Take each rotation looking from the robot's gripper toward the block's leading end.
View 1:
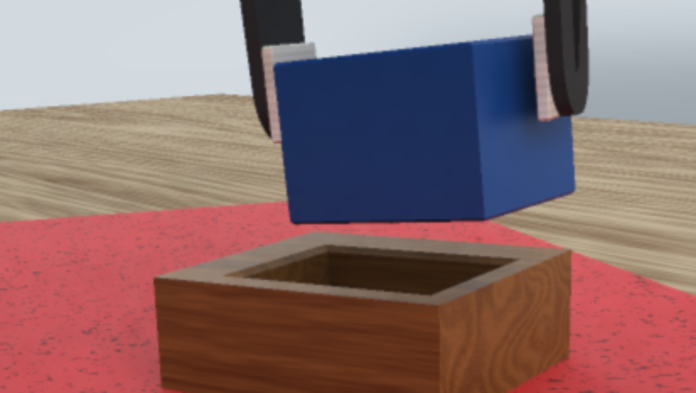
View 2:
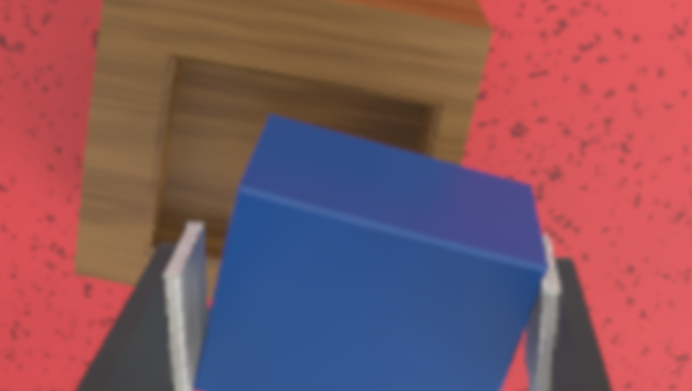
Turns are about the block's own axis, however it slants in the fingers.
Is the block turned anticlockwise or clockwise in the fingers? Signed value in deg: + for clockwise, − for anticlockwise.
14
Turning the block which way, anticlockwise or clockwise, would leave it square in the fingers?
Anticlockwise
